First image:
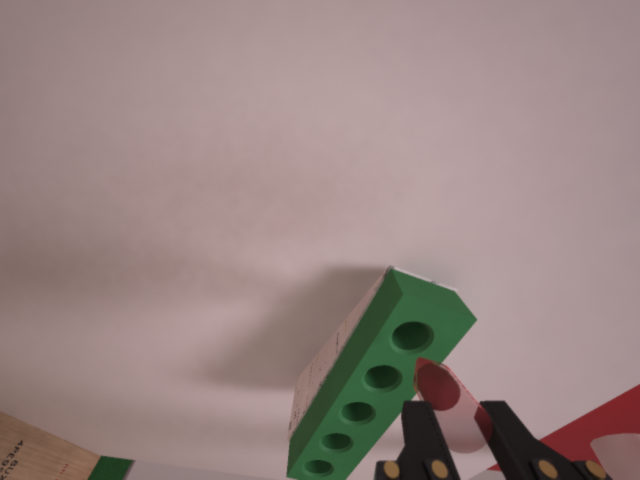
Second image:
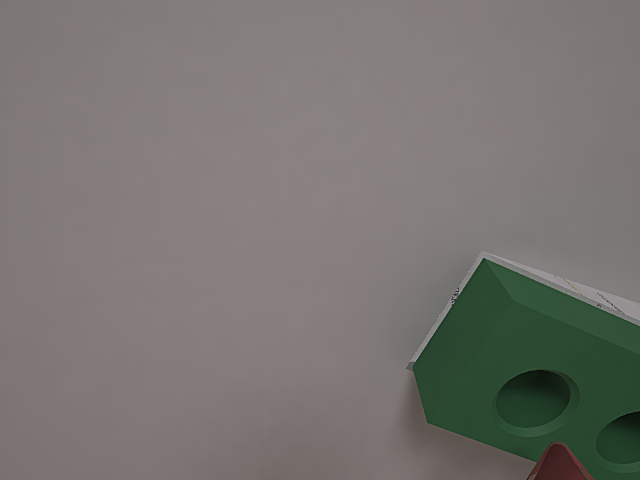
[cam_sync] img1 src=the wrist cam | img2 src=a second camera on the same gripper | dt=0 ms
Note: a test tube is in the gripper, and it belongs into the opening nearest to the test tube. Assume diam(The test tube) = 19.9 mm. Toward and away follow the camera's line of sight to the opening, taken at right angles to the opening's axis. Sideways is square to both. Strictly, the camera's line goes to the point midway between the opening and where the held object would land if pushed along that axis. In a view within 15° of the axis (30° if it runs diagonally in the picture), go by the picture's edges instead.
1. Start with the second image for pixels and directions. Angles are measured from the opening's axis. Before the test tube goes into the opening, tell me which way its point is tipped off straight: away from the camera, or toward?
Away
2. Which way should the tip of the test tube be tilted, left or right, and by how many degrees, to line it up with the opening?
Left, 16 degrees
